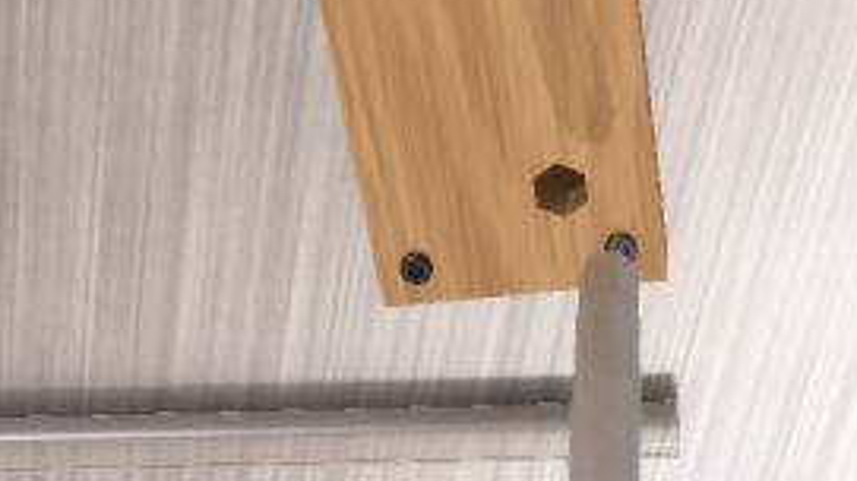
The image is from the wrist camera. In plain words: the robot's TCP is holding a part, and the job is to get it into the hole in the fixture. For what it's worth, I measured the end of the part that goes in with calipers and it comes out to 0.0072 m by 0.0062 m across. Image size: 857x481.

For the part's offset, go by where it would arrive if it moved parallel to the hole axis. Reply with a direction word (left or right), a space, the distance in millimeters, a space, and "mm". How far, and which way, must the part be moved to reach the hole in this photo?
left 7.0 mm
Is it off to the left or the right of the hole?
right
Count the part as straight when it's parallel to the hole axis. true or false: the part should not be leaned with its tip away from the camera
false
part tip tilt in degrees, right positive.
-2
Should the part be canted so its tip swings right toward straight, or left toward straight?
Right
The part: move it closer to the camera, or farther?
Closer
